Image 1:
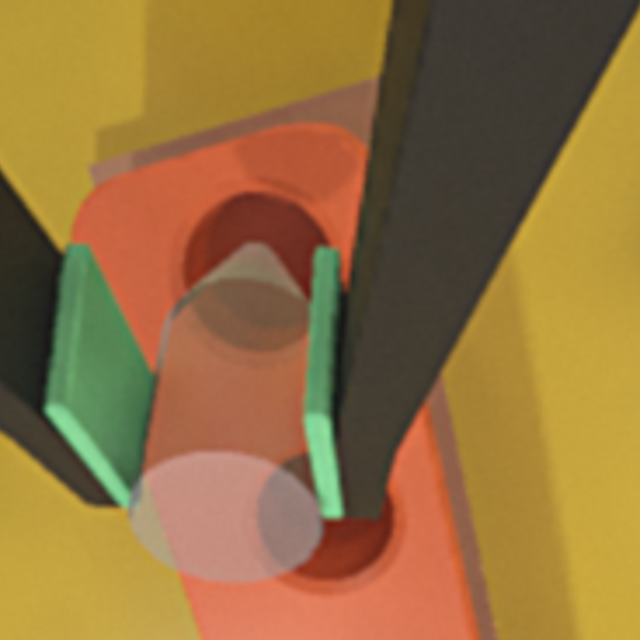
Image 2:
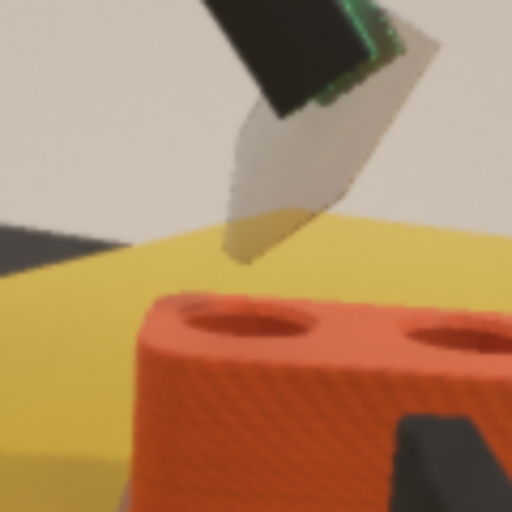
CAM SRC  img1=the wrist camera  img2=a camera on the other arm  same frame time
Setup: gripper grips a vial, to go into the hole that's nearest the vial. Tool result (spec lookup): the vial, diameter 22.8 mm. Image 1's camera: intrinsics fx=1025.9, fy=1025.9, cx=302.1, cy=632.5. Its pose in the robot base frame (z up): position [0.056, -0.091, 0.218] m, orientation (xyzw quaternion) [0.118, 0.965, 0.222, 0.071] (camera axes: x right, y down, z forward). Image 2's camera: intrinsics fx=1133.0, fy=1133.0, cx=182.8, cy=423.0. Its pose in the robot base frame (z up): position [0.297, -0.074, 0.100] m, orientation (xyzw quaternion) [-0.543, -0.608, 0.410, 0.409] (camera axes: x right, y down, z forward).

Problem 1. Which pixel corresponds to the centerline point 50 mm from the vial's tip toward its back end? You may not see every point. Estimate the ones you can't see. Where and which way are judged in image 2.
(381, 18)
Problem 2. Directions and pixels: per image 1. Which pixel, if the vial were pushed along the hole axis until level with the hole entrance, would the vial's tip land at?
(265, 251)
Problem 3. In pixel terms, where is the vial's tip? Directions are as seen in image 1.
(256, 260)
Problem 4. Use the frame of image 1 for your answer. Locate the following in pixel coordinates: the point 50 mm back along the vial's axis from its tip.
(226, 510)
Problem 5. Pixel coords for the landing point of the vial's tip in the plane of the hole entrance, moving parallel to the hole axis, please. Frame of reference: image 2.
(231, 314)
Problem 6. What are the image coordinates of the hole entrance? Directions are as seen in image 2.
(247, 318)
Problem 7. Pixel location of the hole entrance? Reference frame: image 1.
(257, 276)
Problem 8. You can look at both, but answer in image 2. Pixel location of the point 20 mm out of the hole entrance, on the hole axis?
(254, 214)
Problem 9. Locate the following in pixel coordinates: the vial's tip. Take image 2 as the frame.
(235, 256)
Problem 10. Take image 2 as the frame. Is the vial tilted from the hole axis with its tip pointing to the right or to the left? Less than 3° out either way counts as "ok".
Left
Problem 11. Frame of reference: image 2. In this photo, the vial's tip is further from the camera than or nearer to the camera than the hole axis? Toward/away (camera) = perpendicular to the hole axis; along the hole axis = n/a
Further
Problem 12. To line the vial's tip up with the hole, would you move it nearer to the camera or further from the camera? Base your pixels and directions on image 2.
Nearer
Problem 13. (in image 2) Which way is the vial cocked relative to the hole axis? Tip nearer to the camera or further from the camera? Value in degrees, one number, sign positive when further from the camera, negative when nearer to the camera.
6
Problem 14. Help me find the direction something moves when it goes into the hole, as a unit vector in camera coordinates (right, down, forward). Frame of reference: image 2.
[-0.05, 0.94, 0.33]
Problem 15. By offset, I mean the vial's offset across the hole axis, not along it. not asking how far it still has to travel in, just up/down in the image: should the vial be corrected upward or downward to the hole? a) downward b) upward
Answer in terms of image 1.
a
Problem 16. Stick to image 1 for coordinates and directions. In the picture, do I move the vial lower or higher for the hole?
Move it lower in the picture.
